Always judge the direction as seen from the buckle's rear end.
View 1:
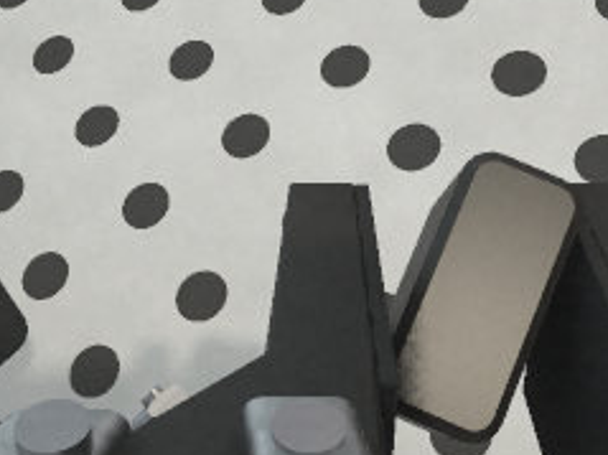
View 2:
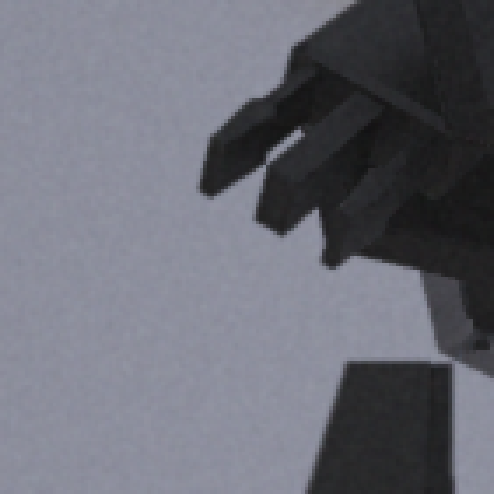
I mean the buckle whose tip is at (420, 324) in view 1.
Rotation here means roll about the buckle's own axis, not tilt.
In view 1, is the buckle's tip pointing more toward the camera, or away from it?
Away
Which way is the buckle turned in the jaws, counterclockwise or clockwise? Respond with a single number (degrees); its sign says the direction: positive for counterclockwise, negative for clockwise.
-24
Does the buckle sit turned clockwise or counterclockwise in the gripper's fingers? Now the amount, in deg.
Clockwise, 24 degrees
